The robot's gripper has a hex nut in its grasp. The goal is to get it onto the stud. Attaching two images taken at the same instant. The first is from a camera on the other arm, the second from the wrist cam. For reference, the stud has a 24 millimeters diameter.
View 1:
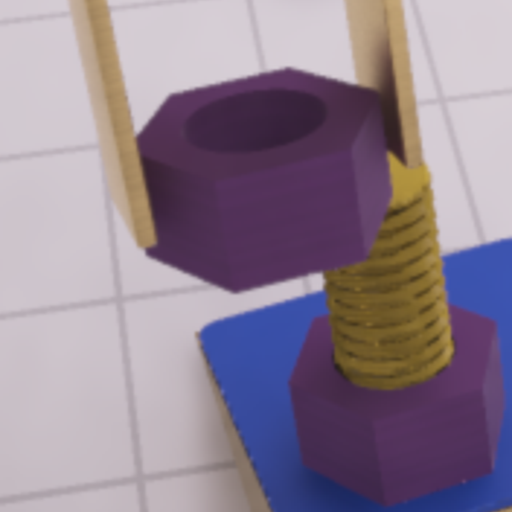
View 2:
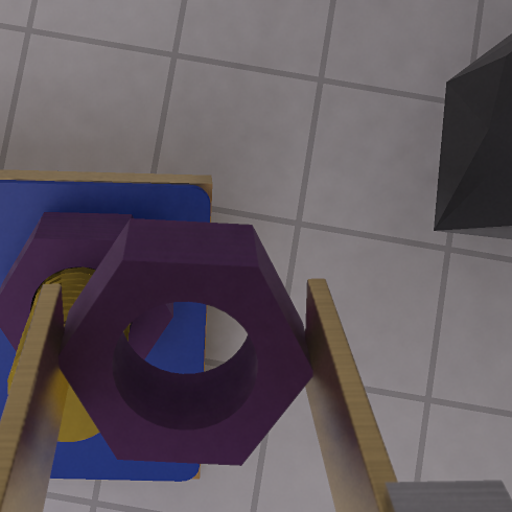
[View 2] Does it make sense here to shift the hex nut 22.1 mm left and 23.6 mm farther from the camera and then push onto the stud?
Yes. It's already straight, so go ahead.
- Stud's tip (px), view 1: (368, 174)
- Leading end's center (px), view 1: (271, 226)
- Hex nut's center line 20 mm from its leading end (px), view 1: (255, 121)
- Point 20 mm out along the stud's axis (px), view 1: (355, 79)
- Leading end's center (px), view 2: (185, 316)
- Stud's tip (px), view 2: (63, 395)
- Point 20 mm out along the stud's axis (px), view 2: (52, 447)
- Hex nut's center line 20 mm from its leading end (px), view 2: (184, 366)
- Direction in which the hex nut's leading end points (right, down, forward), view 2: [0.02, -0.40, 0.92]
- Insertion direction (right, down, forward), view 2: [0.00, -0.38, 0.93]
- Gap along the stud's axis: 6.9 mm
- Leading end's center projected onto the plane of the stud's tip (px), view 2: (185, 301)
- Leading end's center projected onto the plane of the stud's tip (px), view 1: (277, 261)
